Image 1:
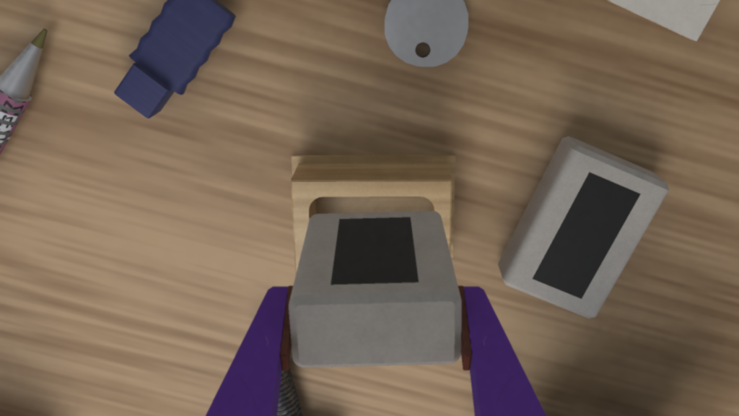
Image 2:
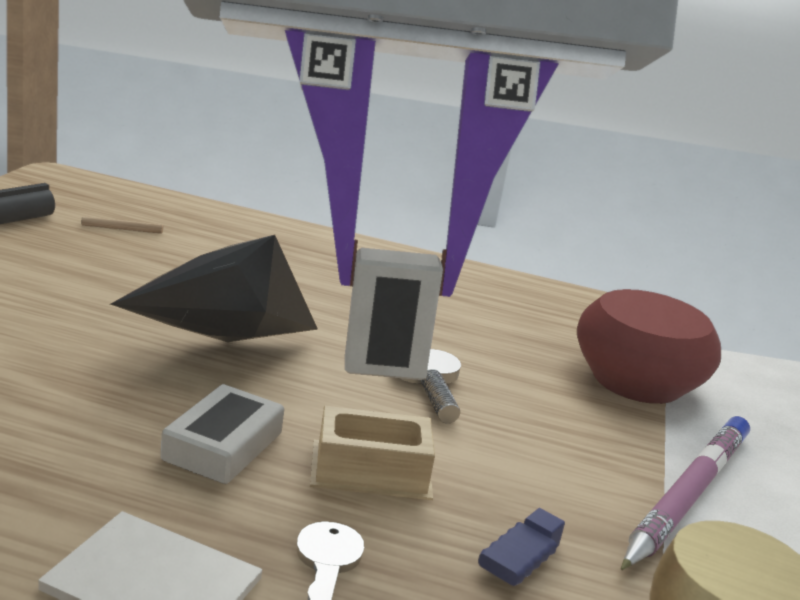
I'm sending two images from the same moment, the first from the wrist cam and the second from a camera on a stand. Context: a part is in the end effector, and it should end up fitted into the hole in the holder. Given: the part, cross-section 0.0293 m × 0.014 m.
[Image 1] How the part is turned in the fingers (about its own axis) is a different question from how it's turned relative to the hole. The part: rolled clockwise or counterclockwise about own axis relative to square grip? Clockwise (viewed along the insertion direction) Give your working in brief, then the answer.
Across its leading end, its midline runs from (316, 241) to (435, 238)
Square in the fingers, that would run from (316, 239) to (435, 239)
So it's rolled about 2° counterclockwise
=> Counterclockwise
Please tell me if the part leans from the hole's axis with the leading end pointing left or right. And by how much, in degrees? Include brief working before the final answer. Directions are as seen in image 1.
Leading end at (375, 239)
30 mm back along its center line: (375, 299)
If it were straight, that would be at (371, 297)
The difference has a component of 4.6 px right
At about 5.37 px/mm, that's 4.6 / 5.37 = 0.9 mm
Its rear end leans asin(0.9 / 30) = 2° that way, so its leading end points left
=> Left, 2 deg
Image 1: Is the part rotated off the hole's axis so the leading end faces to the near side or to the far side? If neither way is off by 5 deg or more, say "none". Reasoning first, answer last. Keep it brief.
Leading end at (375, 239)
30 mm back along its center line: (375, 299)
If it were straight, that would be at (371, 297)
The difference has a component of 1.6 px to the far side
At about 4.89 px/mm, that's 1.6 / 4.89 = 0.3 mm
Its rear end leans asin(0.3 / 30) = 1° that way, so its leading end points to the near side
=> none
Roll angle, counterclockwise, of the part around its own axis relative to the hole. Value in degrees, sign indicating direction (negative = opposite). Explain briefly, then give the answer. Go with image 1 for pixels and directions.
Across its leading end, its midline runs from (316, 241) to (435, 238)
Matched to the hole, that would run from (316, 240) to (435, 239)
So it's rolled about 1° counterclockwise
=> 1
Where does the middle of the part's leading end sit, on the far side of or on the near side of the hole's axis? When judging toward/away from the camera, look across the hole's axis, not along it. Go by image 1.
Near side
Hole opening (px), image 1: (371, 228)
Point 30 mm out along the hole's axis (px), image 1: (367, 273)
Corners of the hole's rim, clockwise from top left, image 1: (308, 196), (434, 196), (433, 260), (310, 260)
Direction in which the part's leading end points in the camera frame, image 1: [0.00, -0.33, 0.94]
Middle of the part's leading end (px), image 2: (384, 369)
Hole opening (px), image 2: (378, 429)
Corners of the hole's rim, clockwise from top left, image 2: (335, 412), (420, 422), (422, 447), (333, 437)
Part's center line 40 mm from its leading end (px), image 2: (398, 265)
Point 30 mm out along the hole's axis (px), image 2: (389, 359)
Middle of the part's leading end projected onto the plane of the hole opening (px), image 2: (373, 440)
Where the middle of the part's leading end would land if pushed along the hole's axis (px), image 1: (379, 199)
